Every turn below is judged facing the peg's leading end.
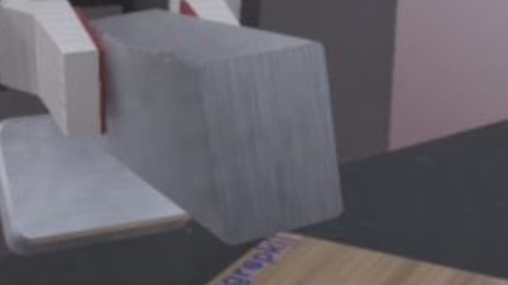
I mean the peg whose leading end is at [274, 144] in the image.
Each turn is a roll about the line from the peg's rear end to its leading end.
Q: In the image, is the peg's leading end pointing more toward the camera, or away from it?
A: toward
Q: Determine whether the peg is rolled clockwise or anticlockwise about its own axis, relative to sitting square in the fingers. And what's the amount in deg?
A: 4.7 deg anticlockwise
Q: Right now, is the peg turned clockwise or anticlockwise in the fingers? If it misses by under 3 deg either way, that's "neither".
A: anticlockwise
